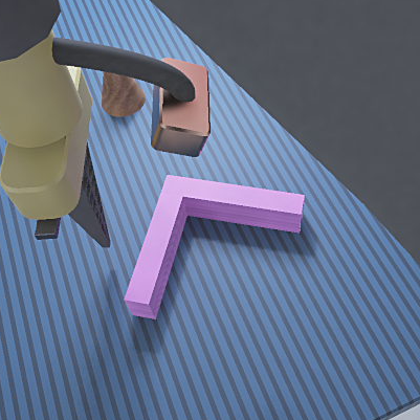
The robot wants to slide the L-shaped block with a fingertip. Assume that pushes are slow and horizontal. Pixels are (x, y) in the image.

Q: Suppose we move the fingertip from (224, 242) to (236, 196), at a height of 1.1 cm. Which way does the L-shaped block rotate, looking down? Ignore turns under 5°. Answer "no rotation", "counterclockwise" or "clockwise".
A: counterclockwise

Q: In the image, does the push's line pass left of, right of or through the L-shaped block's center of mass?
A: Right of it

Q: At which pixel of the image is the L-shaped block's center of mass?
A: (200, 225)
